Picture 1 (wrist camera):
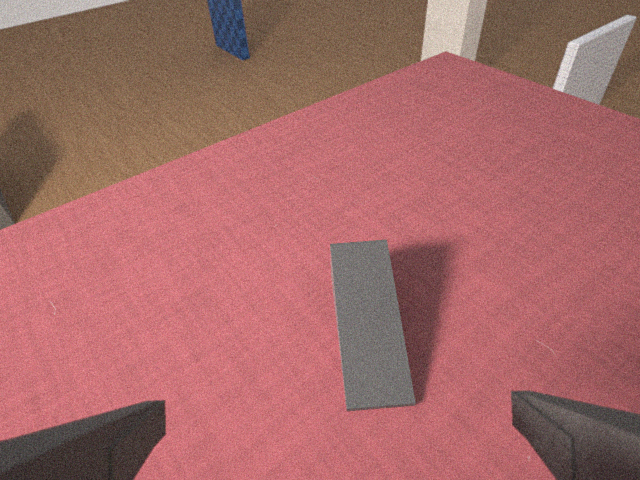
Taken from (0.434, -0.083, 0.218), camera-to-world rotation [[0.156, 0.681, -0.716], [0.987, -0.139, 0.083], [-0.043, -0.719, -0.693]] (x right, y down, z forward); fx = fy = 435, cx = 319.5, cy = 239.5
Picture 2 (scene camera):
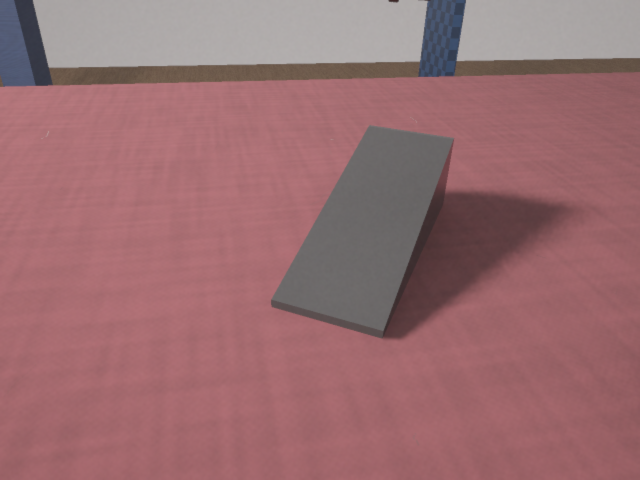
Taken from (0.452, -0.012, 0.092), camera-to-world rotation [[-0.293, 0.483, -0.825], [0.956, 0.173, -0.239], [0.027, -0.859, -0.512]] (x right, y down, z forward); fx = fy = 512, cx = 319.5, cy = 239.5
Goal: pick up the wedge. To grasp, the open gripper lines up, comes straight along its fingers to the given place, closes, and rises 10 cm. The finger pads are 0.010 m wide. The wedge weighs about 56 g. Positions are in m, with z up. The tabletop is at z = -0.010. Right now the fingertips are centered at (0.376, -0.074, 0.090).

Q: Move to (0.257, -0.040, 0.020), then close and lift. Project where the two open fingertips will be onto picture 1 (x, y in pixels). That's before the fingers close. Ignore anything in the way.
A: (273, 268) and (442, 263)

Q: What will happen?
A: The fingers miss it, and close on air.
